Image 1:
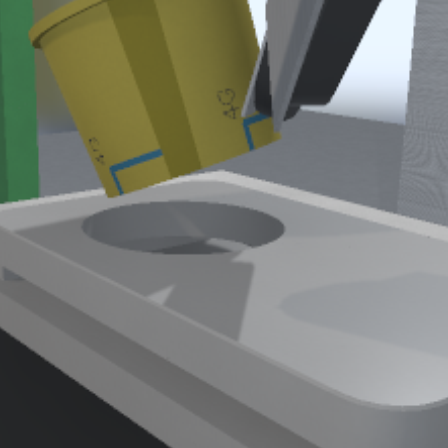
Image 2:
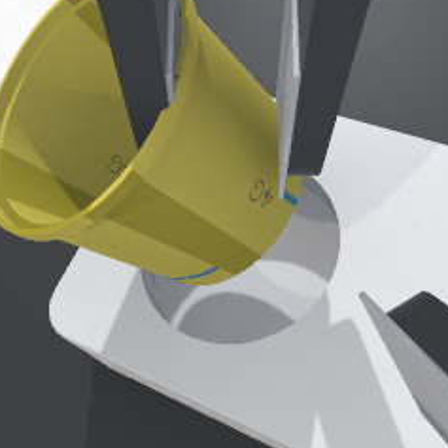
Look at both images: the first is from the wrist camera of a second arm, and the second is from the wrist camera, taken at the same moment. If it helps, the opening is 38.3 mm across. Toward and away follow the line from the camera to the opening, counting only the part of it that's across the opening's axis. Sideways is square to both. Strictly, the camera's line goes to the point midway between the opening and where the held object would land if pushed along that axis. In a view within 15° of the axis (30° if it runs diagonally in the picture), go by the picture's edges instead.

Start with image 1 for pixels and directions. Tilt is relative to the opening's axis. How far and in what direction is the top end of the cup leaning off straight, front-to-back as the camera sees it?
9° away from the camera

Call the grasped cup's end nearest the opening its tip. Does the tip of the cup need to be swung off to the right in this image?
No.

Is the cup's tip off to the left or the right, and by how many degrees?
The right, 20°

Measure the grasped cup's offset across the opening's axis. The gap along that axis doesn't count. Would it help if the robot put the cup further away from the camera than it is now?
No

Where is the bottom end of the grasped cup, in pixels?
[193, 168]

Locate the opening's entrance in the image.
[182, 224]

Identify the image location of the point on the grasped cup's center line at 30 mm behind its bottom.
[142, 17]

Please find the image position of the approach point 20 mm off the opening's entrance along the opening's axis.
[184, 119]

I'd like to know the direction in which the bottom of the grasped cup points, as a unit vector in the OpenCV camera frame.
[0.33, 0.94, 0.11]

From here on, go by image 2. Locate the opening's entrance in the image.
[236, 245]

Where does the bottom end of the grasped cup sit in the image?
[219, 191]

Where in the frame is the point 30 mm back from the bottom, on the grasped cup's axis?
[92, 107]

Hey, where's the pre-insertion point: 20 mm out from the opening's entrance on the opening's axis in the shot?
[205, 192]

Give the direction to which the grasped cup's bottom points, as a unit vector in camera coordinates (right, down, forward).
[0.60, 0.29, 0.74]

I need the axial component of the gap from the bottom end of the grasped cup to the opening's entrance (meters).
0.010 m

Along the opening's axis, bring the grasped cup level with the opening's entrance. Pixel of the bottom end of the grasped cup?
[233, 217]

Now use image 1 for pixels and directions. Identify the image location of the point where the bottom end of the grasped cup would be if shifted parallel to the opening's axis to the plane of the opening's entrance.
[192, 217]

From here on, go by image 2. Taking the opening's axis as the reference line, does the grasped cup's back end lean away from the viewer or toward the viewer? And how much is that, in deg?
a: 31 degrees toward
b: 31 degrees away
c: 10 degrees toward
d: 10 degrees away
d

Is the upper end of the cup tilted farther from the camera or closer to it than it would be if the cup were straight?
farther
